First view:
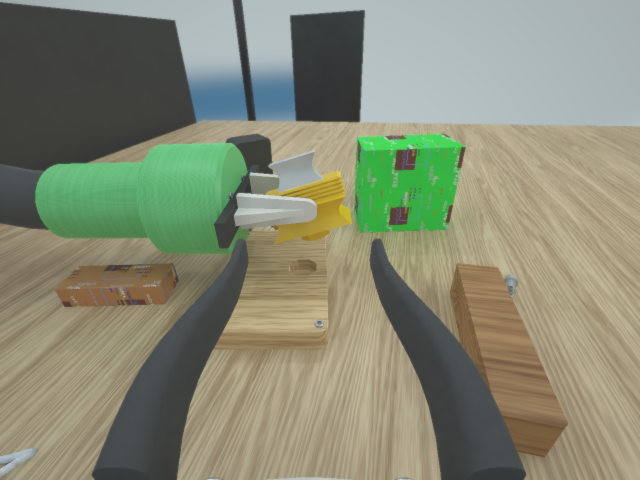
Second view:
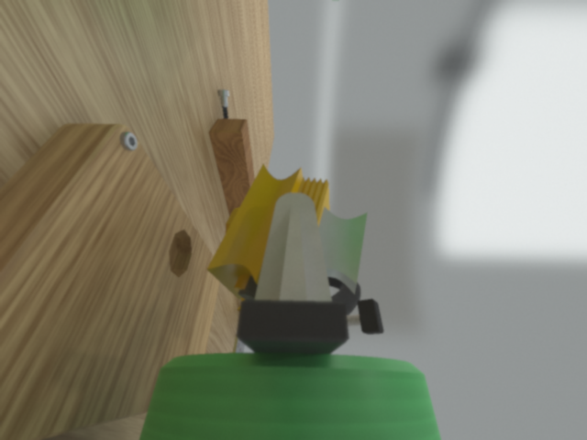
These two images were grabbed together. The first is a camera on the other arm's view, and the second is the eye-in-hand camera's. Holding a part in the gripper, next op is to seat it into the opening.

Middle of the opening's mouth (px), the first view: (302, 267)
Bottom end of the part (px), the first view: (316, 234)
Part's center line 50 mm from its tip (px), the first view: (295, 169)
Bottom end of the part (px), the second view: (237, 228)
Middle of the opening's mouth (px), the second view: (181, 252)
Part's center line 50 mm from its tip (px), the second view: (340, 247)
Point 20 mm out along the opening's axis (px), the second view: (223, 253)
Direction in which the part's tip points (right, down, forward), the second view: [-0.95, -0.15, 0.28]
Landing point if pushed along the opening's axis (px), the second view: (184, 227)
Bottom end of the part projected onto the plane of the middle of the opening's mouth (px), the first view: (317, 263)

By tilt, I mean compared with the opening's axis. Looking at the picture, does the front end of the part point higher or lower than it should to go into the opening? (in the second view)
higher

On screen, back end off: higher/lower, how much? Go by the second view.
Lower, 9°

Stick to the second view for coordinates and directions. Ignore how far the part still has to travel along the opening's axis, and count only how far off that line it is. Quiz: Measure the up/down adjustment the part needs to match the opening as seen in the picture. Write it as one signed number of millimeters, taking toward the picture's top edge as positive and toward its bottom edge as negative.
-12 mm

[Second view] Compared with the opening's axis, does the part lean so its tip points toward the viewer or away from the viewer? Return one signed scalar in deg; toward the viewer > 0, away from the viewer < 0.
-15

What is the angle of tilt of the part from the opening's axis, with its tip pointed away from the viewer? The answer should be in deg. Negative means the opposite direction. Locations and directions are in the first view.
-10

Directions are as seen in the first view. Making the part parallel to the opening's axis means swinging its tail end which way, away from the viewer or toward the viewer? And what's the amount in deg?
Toward, 10 deg
